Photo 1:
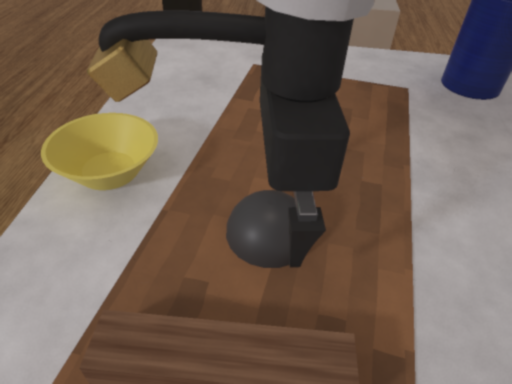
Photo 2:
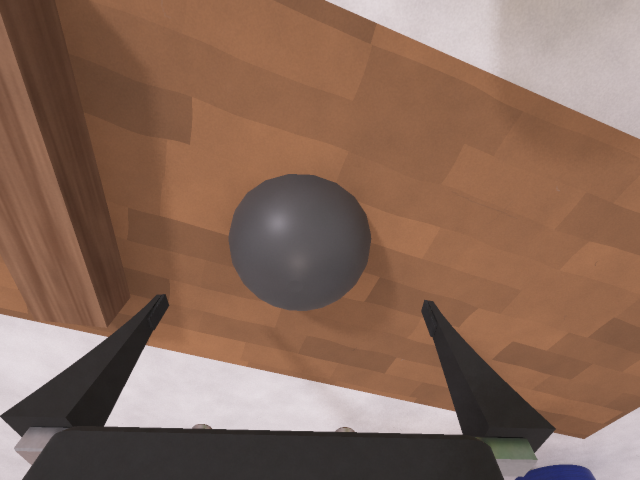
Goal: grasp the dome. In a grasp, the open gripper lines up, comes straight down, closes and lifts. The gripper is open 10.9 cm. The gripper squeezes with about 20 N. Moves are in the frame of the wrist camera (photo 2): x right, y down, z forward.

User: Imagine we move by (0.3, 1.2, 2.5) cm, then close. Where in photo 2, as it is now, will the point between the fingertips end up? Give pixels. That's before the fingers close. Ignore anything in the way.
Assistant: (305, 316)

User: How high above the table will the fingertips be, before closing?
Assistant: 1.9 cm

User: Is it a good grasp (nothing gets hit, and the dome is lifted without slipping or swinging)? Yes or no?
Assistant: No
